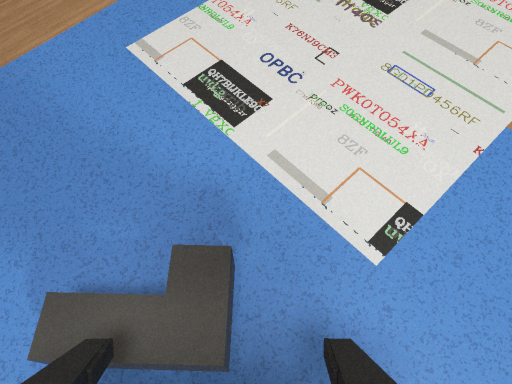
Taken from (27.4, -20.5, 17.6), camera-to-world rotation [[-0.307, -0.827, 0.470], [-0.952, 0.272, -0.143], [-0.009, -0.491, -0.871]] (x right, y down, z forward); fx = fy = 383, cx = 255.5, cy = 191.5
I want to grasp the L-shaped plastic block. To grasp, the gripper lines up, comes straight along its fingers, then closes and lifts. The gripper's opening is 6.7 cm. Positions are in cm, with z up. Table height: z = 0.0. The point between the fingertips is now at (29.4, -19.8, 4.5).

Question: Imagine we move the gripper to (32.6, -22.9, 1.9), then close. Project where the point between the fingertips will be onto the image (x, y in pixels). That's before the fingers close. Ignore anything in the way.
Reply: (275, 255)

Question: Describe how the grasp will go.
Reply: A finger hits the L-shaped plastic block on the way in.
